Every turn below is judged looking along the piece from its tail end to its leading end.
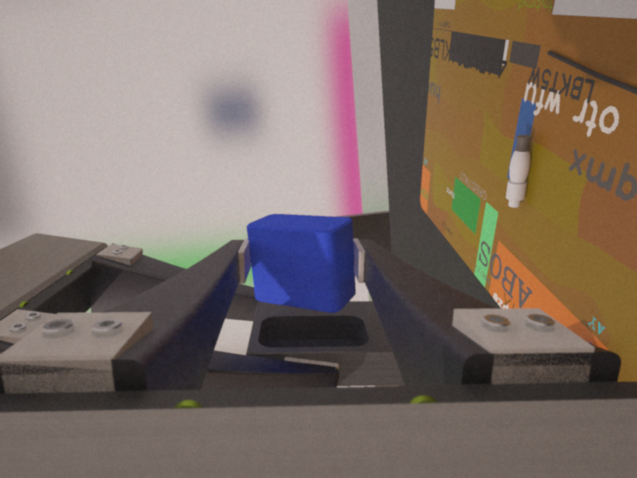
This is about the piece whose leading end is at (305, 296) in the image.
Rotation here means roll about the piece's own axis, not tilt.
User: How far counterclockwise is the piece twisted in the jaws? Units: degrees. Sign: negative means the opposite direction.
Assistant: -30
